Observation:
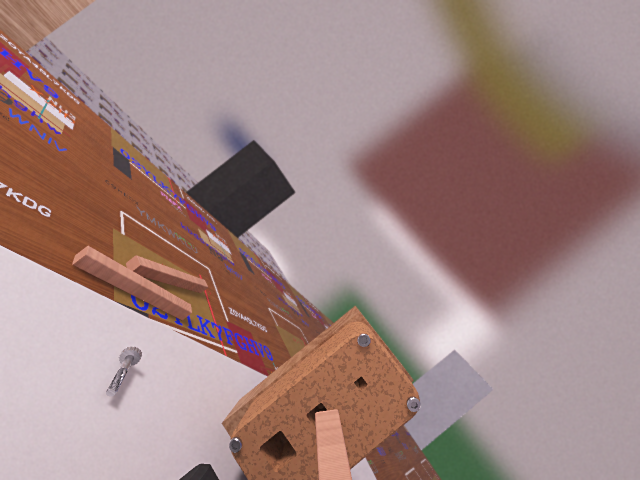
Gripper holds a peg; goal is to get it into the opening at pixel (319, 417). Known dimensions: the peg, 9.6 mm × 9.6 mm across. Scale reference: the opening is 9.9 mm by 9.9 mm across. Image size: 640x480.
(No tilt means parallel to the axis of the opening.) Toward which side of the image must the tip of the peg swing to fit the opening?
Right
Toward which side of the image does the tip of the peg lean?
Left
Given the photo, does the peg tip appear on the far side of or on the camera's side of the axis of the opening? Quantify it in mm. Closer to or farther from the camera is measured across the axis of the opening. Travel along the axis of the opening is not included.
Camera's side, 10.0 mm
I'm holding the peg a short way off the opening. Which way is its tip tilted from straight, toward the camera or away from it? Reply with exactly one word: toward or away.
toward
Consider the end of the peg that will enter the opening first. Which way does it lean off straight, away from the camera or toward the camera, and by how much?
Toward the camera, 5°
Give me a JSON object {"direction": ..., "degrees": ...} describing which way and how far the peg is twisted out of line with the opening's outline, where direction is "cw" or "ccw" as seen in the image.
{"direction": "cw", "degrees": 31}
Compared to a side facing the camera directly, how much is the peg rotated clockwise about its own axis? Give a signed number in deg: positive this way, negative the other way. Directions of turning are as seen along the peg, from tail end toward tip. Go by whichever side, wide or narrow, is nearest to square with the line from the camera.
0
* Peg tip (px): x=328, y=422
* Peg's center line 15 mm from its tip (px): x=331, y=449
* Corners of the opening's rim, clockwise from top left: x=305, y=414, x=321, y=402, x=334, y=419, x=318, y=432
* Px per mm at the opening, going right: 2.1
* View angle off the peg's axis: 32°
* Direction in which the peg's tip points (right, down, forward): [-0.03, 0.04, 1.00]
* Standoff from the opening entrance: 24.9 mm
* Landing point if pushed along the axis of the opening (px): x=329, y=396
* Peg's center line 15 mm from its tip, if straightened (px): x=327, y=445
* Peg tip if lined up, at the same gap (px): x=316, y=448
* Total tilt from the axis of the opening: 8°
